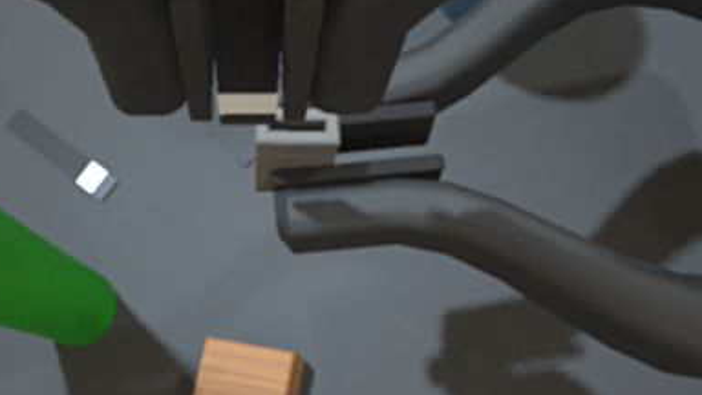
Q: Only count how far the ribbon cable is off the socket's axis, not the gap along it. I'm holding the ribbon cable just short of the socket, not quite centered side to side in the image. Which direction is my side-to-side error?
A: Leftward.
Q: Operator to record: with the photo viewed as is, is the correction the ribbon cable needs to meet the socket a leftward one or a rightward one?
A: Rightward
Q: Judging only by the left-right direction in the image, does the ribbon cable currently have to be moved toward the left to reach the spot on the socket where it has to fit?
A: No
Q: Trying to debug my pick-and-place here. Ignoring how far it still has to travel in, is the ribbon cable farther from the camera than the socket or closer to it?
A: Closer
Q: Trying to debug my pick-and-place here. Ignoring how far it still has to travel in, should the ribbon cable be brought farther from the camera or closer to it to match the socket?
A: Farther
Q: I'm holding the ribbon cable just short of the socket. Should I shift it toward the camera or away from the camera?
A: I should shift it away from the camera.
